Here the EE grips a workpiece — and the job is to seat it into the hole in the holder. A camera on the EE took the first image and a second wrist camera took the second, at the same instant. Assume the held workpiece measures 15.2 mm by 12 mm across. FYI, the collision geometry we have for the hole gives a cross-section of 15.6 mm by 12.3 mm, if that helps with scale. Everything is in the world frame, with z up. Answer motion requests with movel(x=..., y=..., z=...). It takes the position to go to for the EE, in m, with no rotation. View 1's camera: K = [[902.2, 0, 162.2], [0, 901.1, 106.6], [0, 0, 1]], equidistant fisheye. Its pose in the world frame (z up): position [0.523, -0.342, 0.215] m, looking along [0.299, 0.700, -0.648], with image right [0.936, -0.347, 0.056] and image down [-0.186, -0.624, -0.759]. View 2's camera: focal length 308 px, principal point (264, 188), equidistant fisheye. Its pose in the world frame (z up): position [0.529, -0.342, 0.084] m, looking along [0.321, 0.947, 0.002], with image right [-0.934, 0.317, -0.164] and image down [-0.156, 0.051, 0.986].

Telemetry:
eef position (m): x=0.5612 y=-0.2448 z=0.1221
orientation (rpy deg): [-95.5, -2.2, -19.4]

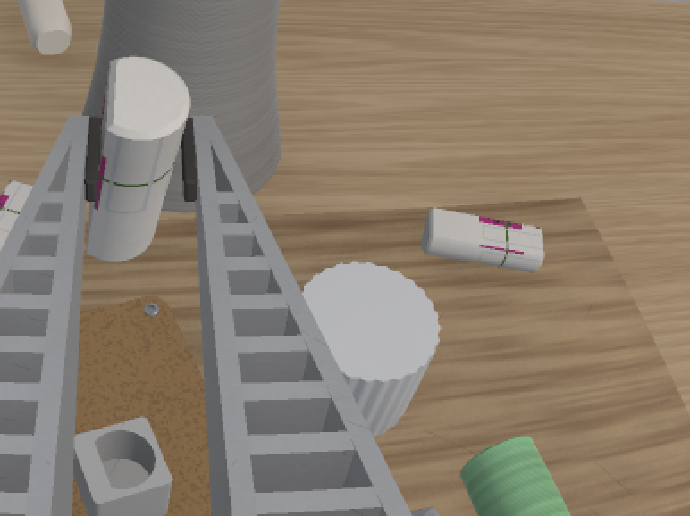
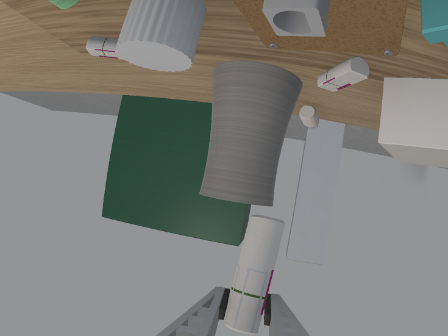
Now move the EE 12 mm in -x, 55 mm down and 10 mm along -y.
movel(x=0.5492, y=-0.2548, z=0.0671)
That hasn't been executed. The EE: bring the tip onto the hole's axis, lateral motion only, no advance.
movel(x=0.5603, y=-0.2570, z=0.1221)
